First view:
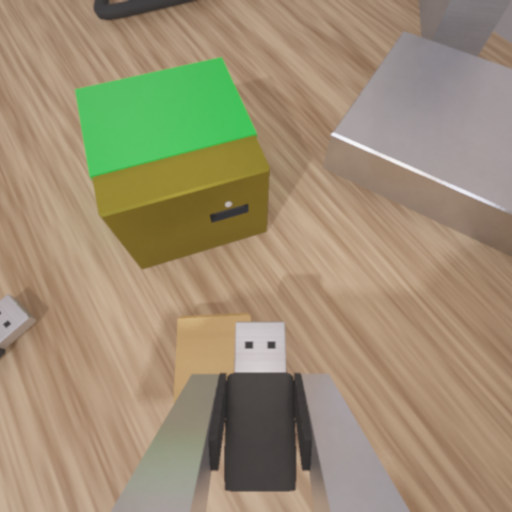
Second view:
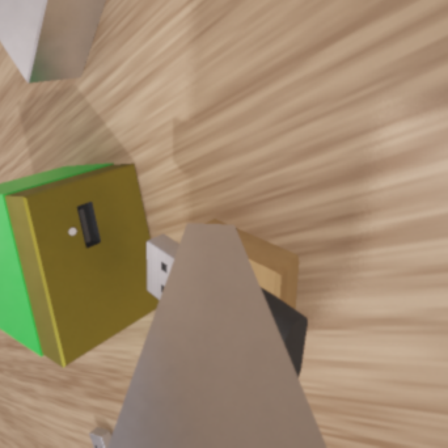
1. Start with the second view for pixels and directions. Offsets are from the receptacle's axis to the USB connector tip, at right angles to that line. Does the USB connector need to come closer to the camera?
No.
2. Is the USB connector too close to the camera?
Yes.
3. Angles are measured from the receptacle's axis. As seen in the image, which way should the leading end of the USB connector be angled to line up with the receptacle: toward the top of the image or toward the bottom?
bottom
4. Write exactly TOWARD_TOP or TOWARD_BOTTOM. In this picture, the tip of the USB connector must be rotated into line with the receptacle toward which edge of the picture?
TOWARD_BOTTOM
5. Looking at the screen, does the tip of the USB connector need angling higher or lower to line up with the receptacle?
Lower
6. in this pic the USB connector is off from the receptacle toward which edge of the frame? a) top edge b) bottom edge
b
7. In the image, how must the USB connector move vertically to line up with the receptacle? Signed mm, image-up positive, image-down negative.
+6 mm
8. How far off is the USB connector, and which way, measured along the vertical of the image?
6 mm toward the bottom
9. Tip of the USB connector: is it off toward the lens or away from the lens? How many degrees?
Toward the lens, 8.4°
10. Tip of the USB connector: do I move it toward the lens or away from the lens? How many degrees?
Away from the lens, 8.4°
